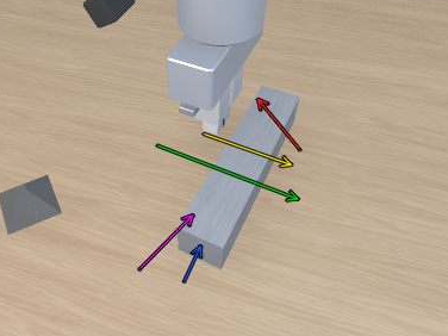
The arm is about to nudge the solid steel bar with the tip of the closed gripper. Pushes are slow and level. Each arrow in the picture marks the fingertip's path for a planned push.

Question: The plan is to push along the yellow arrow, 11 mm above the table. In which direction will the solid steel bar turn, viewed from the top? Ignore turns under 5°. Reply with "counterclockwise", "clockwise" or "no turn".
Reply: clockwise
